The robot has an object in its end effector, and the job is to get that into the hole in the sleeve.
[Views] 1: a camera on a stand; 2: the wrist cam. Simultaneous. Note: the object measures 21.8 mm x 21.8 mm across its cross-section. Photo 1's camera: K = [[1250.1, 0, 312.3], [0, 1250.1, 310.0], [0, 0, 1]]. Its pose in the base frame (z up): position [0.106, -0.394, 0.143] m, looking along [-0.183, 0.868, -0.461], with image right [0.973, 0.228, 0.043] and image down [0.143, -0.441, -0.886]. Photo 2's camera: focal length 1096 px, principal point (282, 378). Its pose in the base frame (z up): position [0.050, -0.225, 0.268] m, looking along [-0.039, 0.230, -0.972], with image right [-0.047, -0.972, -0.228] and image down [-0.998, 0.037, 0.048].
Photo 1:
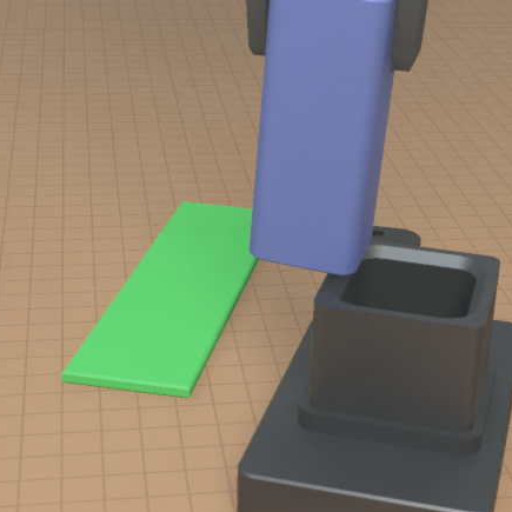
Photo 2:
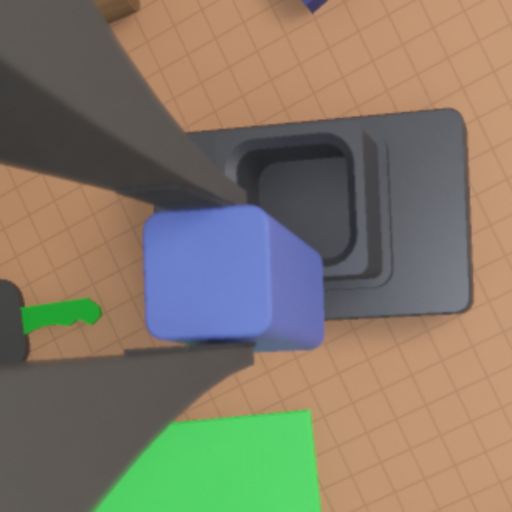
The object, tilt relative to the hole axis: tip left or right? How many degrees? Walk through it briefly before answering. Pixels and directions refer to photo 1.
Tip at (311, 244)
30 mm back along its center line: (327, 104)
If it were straight, that would be at (318, 101)
The difference has a component of 9.3 px right
At about 5.26 px/mm, that's 9.3 / 5.26 = 1.8 mm
Its rear end leans asin(1.8 / 30) = 3° that way, so its tip points left
So: Left, 3°
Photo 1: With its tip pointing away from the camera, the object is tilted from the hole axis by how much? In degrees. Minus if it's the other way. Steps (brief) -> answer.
If it were straight, the object would be seen about 66° from end-on
It's seen about 63° from end-on
Its rear end leans 66 - 63 = 3° toward the camera, so its tip points away from the camera
So: 3
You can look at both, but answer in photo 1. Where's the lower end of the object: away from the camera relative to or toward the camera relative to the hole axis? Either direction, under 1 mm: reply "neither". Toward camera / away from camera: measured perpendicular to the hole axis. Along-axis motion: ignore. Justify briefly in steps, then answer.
Photo 1: tip at (311, 244), hole at (410, 279)
Photo 2: tip at (273, 301), hole at (290, 202)
Let g be the gap along the axis, d the offset away from photo 1's camera, and s the offset to the right in photo 1
s ≈ -20.2 mm
In photo 1 it looks 5.3 mm out along the axis: 0.9 g + 0.43 d + 0.02 s = 5.3
In photo 2 it looks -5.9 mm out along the axis: 0.25 g + 0.76 d + 0.61 s = -5.9
Solving: g = 2.7 mm, d = 7.6 mm
So: Away
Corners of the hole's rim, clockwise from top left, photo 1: (361, 246), (480, 262), (465, 316), (336, 297)
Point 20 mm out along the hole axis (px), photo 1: (419, 184)
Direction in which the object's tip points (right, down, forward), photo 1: [-0.10, 0.86, 0.50]
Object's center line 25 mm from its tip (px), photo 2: (246, 290)
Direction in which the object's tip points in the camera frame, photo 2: [0.20, 0.02, 0.98]
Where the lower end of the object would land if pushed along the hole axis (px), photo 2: (276, 301)
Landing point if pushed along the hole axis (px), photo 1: (310, 256)
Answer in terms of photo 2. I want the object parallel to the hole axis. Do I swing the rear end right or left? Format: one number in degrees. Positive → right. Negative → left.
-2
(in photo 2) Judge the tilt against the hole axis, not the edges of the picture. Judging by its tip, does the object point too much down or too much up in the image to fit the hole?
down
